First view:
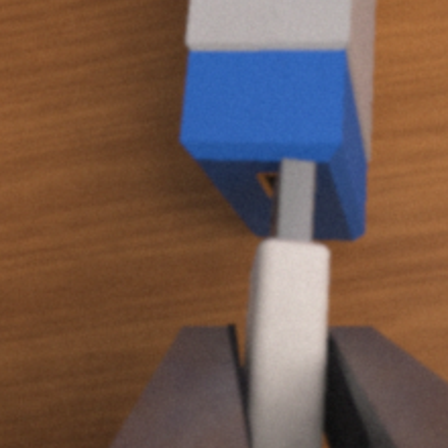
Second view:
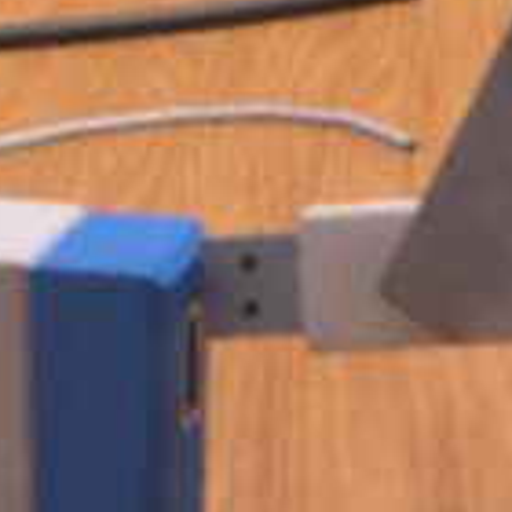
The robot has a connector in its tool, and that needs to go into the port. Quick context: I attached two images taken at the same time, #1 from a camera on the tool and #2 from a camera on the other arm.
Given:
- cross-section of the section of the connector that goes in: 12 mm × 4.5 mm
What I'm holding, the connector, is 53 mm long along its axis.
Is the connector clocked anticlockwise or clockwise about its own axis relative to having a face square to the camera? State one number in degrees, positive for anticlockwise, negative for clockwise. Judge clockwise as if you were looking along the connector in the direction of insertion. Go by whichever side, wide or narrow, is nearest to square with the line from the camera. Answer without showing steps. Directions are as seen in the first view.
-6
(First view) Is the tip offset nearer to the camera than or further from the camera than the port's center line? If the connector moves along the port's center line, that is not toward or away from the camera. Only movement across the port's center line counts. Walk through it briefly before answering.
The first view: tip at (293,176), port at (285,186)
The second view: tip at (206,287), port at (191,365)
Let g be the gap along the axis, d the offset away from the first view's camera, and s the offset to the right in the first view
s ≈ 0.9 mm
In the first view it looks -1.5 mm out along the axis: 0.97 g + 0.26 d = -1.5
In the second view it looks -9.1 mm across the axis (down is positive): 0.98 d - 0.21 s = -9.1
Solving: g = 0.9 mm, d = -9.1 mm
Final answer: Nearer
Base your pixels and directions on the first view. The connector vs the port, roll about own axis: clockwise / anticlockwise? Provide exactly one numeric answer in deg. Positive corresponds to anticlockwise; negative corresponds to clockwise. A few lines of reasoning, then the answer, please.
Across its tip, its midline runs from (276,174) to (309,178)
Matched to the port, that would run from (276,176) to (309,176)
So it's rolled about 14° clockwise
Final answer: -14
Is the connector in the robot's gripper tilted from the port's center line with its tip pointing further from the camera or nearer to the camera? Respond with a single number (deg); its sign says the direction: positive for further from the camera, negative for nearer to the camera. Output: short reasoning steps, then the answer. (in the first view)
If it were straight, the connector would be seen about 74° from end-on
It's seen about 66° from end-on
Its rear end leans 74 - 66 = 8° nearer to the camera, so its tip points further from the camera
Final answer: 8
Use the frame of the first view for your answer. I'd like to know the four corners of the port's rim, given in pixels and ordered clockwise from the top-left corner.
(262,174), (297,175), (307,198), (275,197)
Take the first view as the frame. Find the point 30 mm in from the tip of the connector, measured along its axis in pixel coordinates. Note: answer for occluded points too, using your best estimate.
(279,399)
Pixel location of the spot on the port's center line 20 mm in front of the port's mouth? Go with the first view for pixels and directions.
(277,323)
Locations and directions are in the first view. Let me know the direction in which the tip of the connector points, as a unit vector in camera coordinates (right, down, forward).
[0.11, -0.89, 0.44]
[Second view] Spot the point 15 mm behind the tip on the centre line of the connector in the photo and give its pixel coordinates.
(335,279)
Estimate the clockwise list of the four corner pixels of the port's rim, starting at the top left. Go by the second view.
(198,308), (196,408), (185,422), (186,322)
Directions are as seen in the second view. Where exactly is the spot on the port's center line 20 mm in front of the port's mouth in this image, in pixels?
(364,381)
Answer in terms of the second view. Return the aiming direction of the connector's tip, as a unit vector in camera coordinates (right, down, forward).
[-0.90, 0.01, 0.44]
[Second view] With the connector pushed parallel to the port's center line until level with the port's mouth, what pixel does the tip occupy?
(198,287)
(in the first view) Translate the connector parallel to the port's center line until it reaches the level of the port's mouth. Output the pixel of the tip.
(293,170)
